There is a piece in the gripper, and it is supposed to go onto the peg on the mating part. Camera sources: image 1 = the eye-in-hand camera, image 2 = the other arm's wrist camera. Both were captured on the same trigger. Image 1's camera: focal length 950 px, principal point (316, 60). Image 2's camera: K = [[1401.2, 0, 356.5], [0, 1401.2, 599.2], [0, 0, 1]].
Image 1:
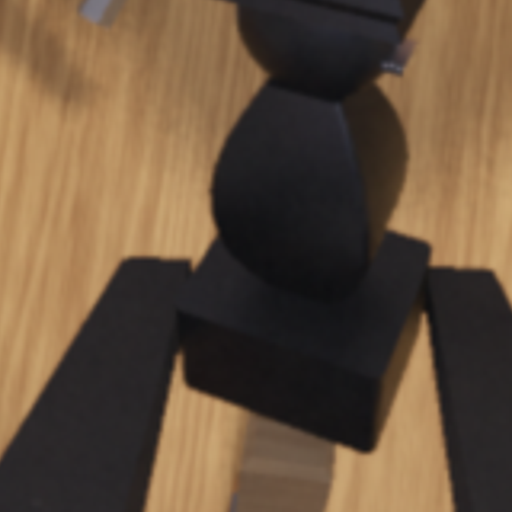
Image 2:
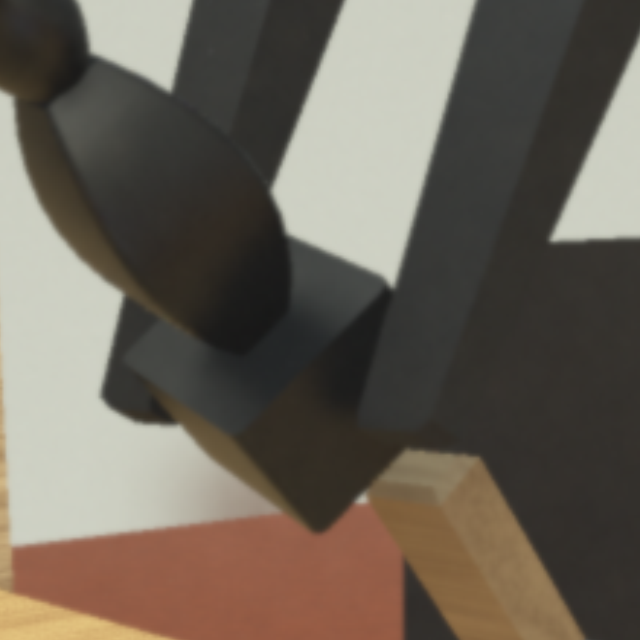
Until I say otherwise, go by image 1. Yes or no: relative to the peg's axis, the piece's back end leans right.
no
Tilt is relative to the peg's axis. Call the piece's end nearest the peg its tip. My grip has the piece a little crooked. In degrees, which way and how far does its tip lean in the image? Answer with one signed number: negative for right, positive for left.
-5°
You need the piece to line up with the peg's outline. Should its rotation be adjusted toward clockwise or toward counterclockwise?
It should be adjusted toward counterclockwise.
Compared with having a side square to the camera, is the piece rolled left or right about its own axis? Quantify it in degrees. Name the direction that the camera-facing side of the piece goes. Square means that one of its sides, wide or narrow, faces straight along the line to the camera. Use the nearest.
left, 20°
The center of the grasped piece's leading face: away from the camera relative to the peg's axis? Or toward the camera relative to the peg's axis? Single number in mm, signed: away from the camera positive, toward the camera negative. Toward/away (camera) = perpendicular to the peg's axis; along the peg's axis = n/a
5.3
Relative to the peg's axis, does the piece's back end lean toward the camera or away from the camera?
away
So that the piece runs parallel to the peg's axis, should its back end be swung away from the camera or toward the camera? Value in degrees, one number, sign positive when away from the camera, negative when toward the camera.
-7
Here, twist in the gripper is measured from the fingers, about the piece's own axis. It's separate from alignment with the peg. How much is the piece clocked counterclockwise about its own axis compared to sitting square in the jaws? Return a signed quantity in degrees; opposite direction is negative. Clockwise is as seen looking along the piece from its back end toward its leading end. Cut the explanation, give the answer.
-20
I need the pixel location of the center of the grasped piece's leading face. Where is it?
(305, 353)
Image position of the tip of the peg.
(291, 443)
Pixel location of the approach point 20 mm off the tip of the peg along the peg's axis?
(308, 354)
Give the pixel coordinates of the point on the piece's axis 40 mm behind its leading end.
(315, 43)
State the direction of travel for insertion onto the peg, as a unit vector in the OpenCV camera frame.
[-0.10, 0.70, 0.71]
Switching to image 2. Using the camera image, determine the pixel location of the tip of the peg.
(415, 467)
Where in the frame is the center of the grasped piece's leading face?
(327, 424)
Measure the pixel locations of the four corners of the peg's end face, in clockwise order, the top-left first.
(398, 449), (457, 455), (432, 486), (374, 479)
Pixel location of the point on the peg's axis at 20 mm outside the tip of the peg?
(306, 291)
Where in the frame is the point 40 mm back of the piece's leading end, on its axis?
(24, 36)
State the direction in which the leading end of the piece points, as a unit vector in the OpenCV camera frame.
[0.49, 0.56, 0.67]
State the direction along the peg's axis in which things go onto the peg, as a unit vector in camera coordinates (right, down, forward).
[0.48, 0.68, 0.56]
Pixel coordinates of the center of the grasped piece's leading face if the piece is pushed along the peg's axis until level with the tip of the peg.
(381, 508)
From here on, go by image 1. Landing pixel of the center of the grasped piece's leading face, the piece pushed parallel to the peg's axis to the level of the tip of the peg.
(297, 396)
